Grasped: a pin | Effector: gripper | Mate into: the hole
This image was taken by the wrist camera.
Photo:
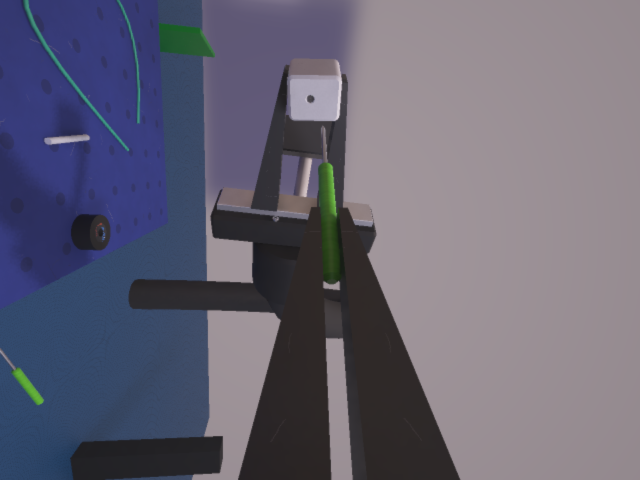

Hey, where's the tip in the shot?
(322, 125)
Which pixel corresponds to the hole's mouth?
(310, 99)
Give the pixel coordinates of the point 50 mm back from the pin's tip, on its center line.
(326, 189)
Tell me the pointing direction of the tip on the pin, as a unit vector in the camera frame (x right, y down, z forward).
[-0.01, -0.76, 0.65]
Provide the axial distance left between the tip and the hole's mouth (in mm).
30.0 mm
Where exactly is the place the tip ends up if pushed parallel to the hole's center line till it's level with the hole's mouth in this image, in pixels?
(321, 100)
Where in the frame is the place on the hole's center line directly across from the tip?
(309, 124)
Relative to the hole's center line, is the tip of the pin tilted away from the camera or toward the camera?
Toward
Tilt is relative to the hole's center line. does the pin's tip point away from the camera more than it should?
no
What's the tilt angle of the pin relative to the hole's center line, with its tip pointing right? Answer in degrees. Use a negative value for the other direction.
-1
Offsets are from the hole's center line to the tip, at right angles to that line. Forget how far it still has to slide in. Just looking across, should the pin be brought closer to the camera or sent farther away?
closer
